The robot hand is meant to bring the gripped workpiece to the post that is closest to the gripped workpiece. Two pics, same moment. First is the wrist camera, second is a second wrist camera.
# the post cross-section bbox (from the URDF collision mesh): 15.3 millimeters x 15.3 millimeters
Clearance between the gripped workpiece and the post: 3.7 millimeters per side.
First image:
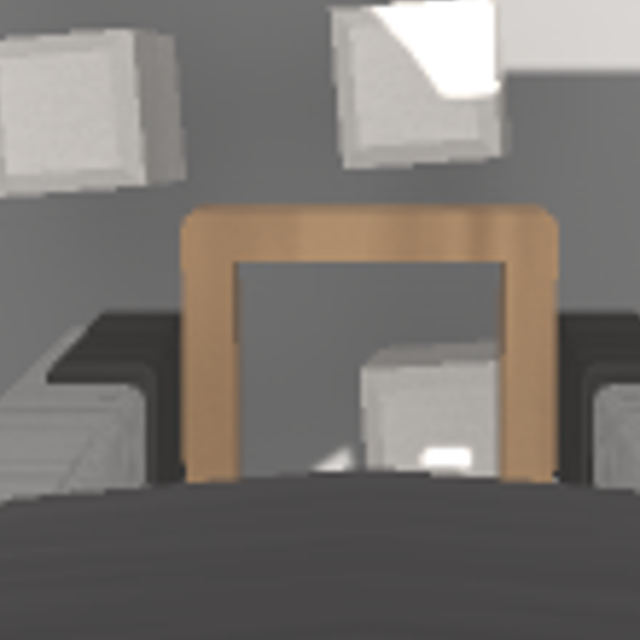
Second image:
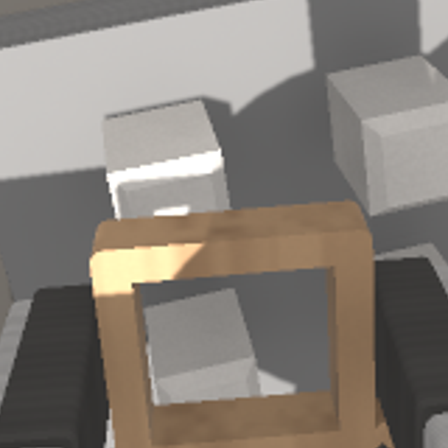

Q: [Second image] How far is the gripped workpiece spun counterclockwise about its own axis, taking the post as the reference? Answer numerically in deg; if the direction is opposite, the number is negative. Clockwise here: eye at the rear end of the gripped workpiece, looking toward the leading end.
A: -4.8
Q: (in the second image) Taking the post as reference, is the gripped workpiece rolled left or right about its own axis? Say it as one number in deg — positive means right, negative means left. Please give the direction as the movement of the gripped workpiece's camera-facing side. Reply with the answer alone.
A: +4.8
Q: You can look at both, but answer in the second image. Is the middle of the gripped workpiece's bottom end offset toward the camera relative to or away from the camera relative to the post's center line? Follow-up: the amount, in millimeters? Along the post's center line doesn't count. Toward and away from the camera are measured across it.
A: 9.0 mm away
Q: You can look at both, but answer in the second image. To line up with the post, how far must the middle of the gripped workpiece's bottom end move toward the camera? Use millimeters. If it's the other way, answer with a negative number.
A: +9.0
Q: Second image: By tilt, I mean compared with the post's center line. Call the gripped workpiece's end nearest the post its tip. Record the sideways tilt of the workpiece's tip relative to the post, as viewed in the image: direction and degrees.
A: Right, 6.6°
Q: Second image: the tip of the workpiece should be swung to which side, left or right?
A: left
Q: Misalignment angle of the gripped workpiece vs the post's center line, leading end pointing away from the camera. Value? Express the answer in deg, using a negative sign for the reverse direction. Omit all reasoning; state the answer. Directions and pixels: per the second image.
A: +4.2
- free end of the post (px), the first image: [441, 447]
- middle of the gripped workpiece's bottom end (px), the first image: [369, 379]
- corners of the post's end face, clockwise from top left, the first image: [378, 392], [496, 385], [505, 502], [388, 508]
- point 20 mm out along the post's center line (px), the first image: [422, 488]
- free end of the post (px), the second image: [175, 218]
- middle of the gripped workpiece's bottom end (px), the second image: [236, 322]
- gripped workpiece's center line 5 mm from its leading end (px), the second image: [238, 346]
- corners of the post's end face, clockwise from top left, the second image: [125, 191], [210, 173], [223, 245], [141, 263]
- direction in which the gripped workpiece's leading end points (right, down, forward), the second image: [-0.05, -0.33, 0.94]
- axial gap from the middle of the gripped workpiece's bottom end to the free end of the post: 12.8 mm
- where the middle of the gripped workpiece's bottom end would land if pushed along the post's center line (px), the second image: [219, 265]
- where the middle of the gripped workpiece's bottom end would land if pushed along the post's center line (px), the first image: [386, 360]
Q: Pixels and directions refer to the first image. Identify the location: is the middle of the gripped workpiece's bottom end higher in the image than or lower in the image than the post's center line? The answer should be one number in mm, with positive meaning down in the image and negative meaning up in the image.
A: -8.3
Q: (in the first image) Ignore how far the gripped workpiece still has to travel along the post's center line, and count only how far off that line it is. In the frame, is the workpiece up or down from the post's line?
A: It's up from the line in the frame.
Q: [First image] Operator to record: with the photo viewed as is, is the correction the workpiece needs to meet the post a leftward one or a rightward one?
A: Rightward
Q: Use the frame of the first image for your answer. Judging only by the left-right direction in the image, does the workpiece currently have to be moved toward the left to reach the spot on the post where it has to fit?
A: No
